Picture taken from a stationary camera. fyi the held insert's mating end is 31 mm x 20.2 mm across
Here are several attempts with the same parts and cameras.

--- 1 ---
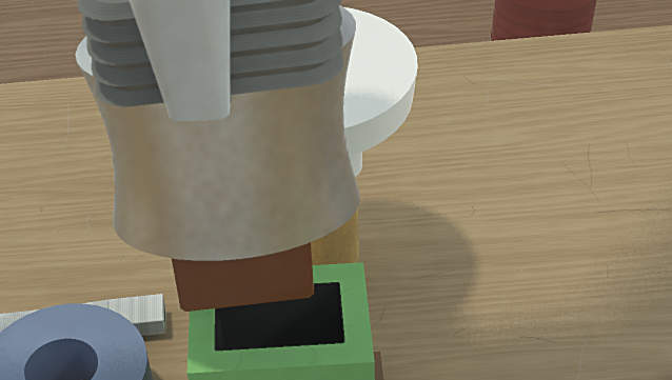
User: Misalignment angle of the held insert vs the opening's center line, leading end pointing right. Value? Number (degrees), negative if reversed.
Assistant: 0

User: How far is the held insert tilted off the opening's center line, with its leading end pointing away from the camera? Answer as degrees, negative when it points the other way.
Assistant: 0

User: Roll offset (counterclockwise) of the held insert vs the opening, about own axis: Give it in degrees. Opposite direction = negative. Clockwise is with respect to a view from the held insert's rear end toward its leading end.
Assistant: 4

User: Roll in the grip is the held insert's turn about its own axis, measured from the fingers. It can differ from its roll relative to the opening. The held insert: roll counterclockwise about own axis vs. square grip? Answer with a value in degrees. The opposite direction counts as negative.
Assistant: 7

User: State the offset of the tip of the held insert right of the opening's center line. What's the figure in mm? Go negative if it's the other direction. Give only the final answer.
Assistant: -7.1
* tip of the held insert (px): (244, 275)

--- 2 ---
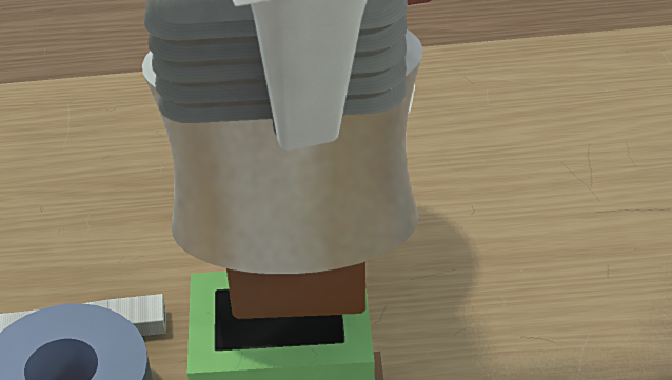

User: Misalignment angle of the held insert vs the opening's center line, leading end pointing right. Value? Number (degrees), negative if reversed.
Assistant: 0

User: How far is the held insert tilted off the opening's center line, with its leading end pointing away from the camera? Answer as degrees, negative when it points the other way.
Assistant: 1

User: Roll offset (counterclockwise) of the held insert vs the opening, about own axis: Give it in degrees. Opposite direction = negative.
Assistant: -2

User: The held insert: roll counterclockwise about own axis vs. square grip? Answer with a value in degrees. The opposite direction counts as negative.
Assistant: -14

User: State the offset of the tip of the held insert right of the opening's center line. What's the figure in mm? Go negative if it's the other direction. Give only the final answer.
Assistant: 5.6
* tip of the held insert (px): (298, 286)

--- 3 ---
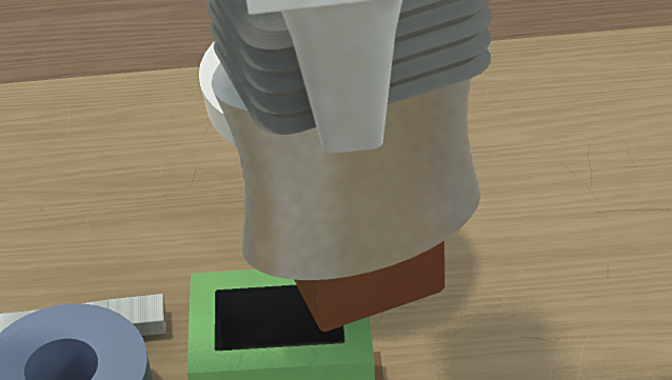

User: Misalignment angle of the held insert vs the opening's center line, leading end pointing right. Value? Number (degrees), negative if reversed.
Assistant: 2

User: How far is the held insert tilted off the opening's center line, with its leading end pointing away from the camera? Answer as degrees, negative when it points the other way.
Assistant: 1

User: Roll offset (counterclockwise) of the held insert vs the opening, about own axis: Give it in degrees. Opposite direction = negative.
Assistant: 18

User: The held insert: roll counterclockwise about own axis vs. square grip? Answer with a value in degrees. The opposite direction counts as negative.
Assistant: 18

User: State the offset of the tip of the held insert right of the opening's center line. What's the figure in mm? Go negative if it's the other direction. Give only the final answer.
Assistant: 21.7
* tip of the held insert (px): (367, 284)

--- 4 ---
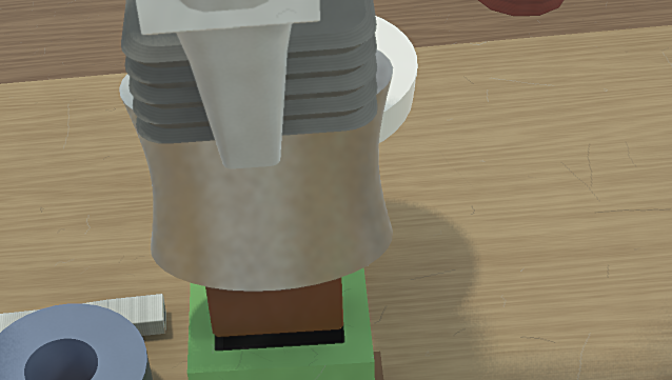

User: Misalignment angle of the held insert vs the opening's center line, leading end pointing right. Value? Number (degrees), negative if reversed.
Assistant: 0

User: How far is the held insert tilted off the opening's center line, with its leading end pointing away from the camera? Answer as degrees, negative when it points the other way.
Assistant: 0

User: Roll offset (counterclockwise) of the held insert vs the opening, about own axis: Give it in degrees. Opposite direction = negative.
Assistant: 0

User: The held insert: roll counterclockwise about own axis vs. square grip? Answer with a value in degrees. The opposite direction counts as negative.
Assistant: 0

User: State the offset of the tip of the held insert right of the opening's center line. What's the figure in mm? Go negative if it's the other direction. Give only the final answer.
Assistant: 0.0
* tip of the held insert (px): (277, 303)

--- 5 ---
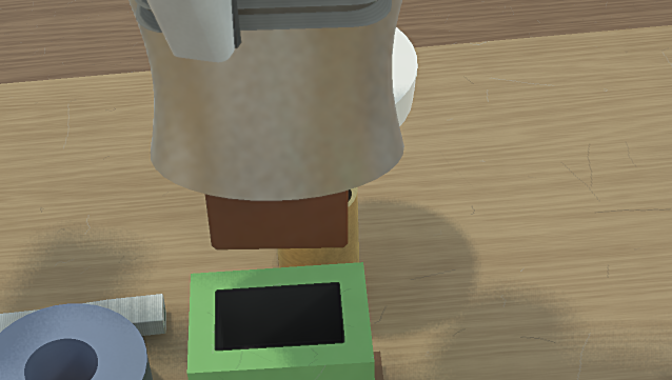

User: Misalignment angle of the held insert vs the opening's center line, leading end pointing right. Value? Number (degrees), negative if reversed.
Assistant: -1

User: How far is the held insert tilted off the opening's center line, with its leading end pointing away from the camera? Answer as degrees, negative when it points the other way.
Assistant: 2

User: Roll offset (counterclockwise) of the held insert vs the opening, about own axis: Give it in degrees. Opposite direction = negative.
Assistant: -3

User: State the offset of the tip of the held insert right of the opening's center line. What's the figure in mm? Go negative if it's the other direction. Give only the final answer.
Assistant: 2.7
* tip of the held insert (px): (280, 219)

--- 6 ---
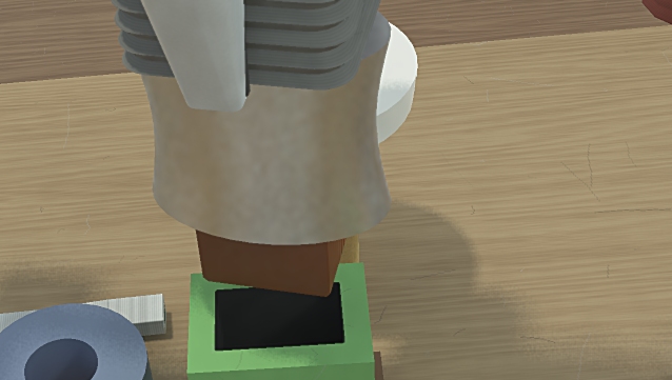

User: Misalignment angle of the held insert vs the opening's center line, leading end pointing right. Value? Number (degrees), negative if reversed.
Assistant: 0

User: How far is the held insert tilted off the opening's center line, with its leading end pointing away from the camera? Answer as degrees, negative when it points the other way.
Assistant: 0

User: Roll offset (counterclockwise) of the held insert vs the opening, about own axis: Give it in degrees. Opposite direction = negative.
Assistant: -15

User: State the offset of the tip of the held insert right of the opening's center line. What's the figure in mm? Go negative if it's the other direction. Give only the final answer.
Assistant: 0.7
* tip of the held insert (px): (275, 260)

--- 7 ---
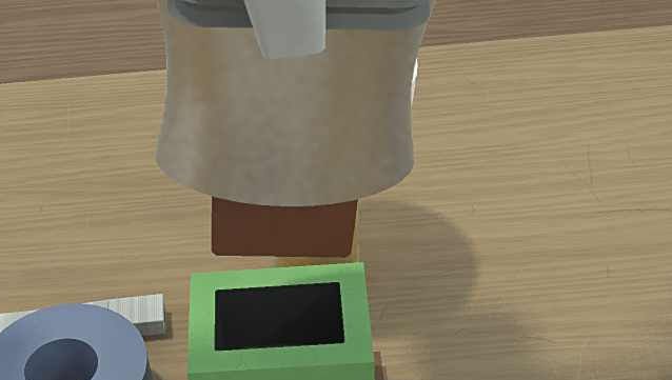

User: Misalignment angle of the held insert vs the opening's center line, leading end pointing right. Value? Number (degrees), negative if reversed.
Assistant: -6

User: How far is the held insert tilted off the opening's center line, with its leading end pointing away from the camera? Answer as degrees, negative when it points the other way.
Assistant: 1

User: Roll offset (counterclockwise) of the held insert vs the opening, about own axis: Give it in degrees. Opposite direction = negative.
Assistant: 0

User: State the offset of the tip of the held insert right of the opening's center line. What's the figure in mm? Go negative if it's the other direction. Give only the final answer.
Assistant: 2.3
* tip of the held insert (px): (280, 226)

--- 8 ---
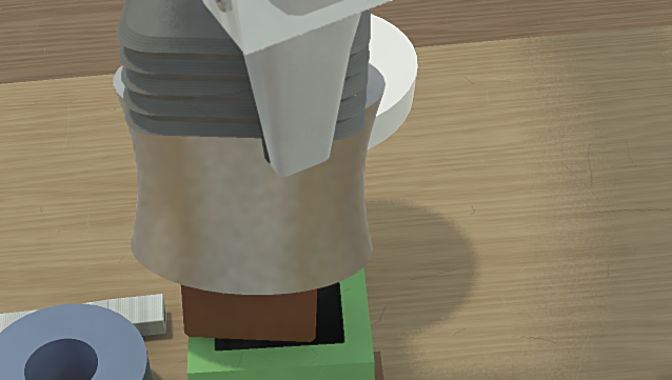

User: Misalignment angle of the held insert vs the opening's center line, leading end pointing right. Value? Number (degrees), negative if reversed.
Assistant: -4

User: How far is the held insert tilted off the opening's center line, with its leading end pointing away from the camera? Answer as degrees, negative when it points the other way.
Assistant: -1

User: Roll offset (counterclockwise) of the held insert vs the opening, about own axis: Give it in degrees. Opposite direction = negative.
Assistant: -4

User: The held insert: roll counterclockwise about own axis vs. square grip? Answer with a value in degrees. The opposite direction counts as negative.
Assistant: -27

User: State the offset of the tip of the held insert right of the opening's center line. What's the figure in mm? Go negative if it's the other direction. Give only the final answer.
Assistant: -6.2
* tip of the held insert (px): (252, 310)
